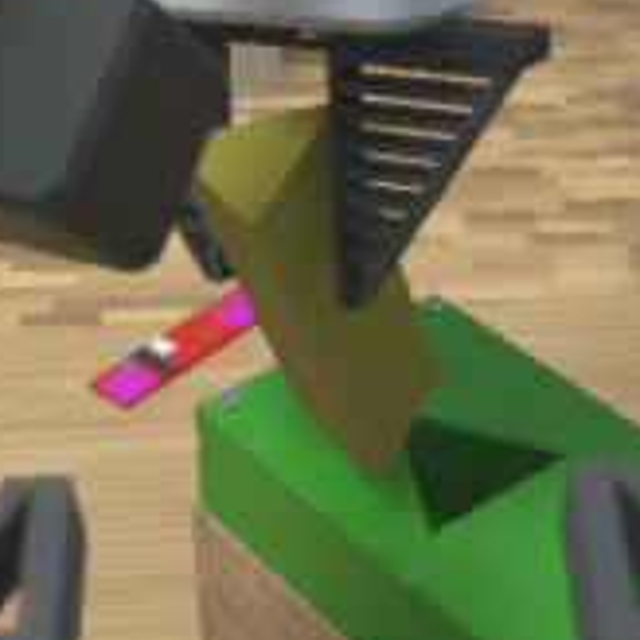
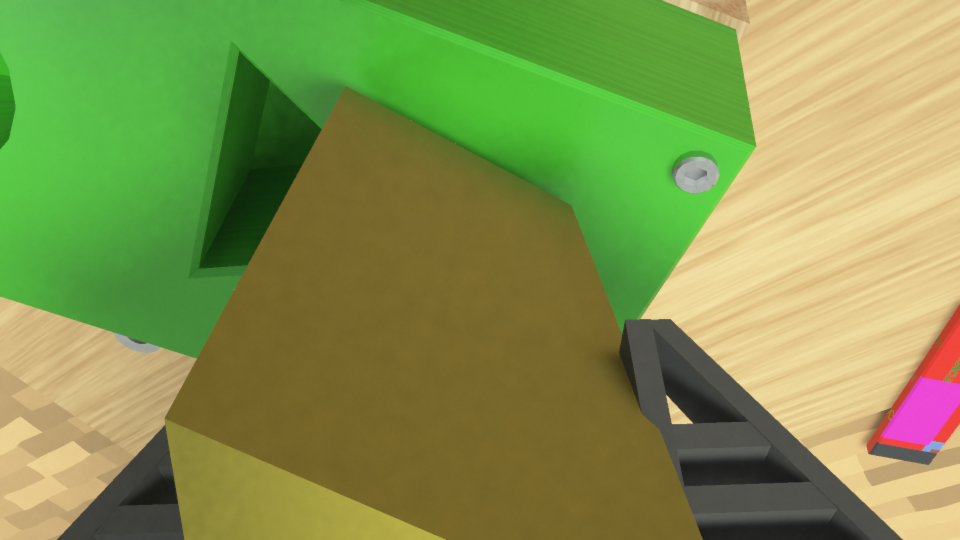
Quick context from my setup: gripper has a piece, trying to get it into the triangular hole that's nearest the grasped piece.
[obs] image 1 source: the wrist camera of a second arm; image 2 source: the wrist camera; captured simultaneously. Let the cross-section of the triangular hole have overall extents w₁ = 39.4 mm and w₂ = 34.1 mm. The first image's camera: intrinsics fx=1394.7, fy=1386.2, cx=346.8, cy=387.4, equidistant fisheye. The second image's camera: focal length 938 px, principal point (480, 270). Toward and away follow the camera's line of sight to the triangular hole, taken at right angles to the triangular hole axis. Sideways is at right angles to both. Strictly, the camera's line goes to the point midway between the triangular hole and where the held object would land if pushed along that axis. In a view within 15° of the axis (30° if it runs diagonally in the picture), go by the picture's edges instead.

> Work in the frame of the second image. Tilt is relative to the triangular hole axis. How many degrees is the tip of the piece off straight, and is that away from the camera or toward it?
21°, away from the camera
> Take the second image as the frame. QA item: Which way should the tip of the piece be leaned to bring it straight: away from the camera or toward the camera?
The tip should be leaned 21° toward the camera.
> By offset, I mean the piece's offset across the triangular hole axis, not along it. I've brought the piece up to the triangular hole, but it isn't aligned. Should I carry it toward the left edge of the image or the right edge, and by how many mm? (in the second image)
The left edge, 16.7 mm
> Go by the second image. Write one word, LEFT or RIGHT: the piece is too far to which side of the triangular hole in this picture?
RIGHT
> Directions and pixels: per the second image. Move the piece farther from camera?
Yes
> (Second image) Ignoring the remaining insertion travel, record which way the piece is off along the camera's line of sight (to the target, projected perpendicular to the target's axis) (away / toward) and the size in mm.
Toward, 11.9 mm
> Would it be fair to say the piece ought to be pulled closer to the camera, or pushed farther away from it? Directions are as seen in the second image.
pushed
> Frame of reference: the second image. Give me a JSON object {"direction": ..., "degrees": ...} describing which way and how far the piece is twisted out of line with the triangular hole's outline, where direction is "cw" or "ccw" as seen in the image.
{"direction": "ccw", "degrees": 21}
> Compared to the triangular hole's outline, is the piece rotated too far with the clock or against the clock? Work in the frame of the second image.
against
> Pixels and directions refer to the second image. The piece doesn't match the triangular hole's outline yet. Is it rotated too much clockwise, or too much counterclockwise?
It's rotated too much counterclockwise.
